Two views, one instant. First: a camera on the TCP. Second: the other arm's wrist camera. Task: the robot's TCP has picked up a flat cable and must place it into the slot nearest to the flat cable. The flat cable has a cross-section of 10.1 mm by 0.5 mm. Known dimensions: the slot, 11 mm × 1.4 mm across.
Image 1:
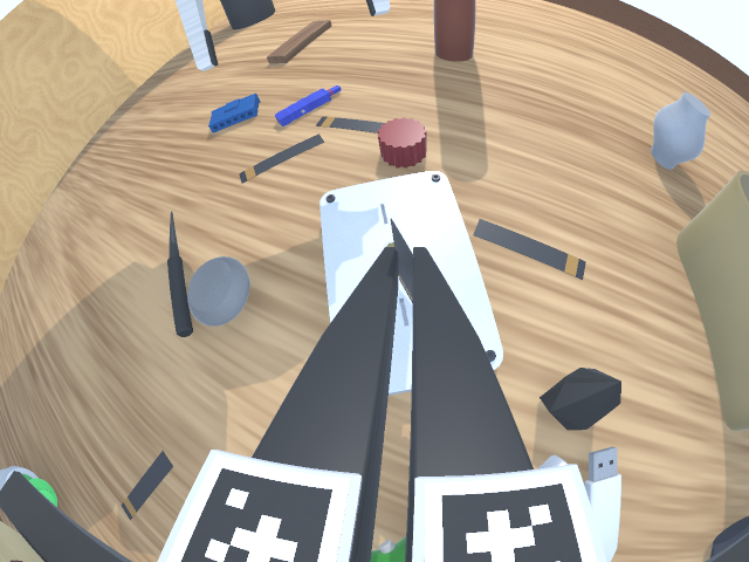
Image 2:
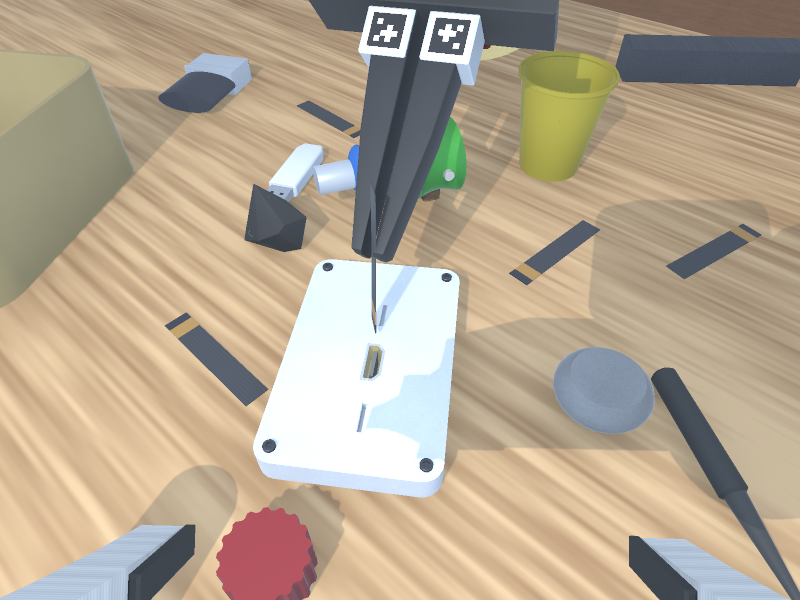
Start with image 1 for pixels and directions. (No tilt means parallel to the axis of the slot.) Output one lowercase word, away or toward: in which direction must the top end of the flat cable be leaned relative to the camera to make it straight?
away
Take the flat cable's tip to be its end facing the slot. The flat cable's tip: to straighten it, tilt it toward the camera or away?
Toward, by 10°.
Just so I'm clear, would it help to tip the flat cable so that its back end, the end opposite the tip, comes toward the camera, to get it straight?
No
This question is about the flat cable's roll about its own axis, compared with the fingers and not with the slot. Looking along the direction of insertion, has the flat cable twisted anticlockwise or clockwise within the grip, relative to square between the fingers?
anticlockwise
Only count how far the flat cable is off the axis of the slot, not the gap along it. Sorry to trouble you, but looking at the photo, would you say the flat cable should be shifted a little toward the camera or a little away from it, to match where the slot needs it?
toward
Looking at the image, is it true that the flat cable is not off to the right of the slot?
No
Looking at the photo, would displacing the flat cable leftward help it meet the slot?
Yes
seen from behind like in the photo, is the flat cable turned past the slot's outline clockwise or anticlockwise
anticlockwise
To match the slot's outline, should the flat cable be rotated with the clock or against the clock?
with
